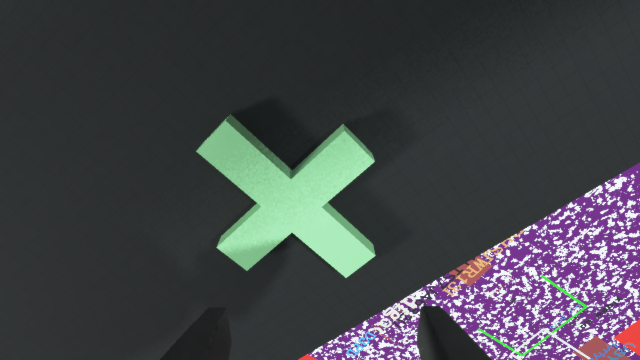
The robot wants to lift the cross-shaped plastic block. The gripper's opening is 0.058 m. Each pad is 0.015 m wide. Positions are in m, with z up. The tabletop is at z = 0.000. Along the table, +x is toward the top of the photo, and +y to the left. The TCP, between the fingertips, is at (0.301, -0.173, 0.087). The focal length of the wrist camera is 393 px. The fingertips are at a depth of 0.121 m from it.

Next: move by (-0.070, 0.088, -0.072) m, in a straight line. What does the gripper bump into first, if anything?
Nothing

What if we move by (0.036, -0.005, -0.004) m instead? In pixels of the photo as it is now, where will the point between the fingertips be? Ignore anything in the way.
(343, 216)
